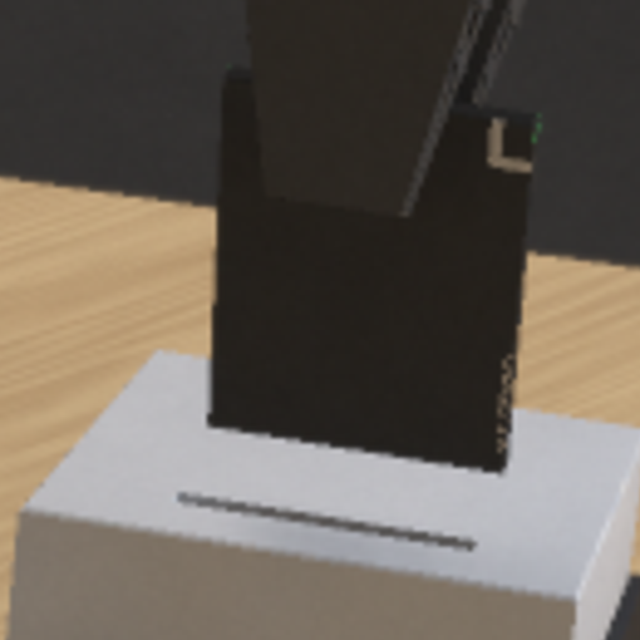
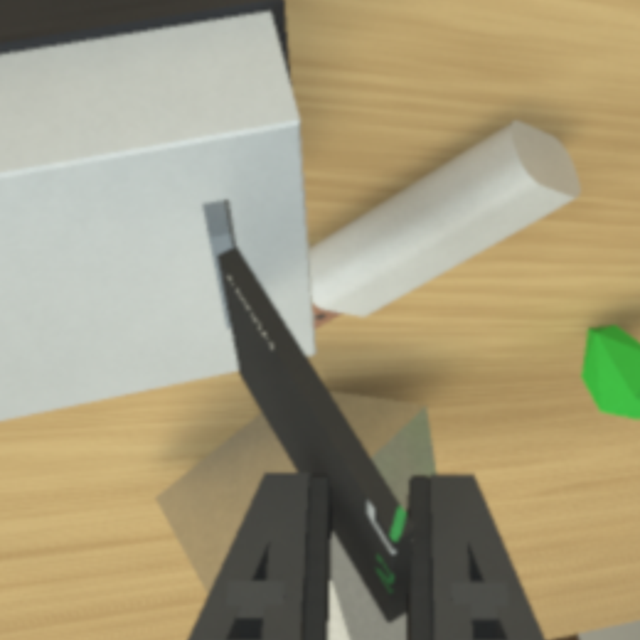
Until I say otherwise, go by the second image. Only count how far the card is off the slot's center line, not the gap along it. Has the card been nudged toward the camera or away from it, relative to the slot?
Toward it
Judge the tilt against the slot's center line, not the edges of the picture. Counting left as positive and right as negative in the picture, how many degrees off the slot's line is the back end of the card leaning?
-17°
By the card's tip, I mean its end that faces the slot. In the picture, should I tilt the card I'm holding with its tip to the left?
No
